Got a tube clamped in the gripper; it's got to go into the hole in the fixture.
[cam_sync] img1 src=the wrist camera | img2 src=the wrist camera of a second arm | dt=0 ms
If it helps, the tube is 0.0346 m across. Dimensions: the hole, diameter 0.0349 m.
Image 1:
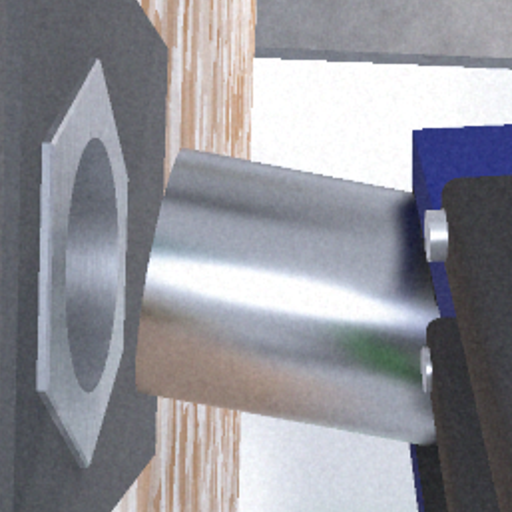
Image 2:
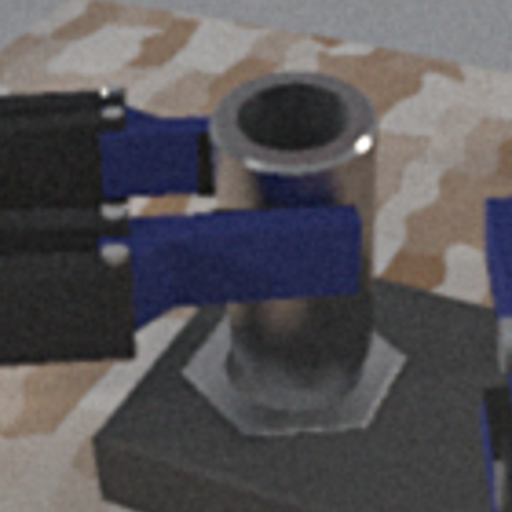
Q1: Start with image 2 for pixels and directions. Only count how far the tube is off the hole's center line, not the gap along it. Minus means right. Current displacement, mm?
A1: -2 mm

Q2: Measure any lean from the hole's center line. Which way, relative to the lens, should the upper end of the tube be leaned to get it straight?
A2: Away from the lens

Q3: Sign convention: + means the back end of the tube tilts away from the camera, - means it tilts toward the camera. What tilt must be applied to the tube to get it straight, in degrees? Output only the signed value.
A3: +8

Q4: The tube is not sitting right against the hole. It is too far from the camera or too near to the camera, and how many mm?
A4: Too near to the camera, by 1 mm.

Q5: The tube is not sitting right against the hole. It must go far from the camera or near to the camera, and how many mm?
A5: Far from the camera, by 1 mm.

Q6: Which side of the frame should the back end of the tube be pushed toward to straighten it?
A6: Right

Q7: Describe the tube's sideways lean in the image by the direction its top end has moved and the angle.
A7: Left, 2°
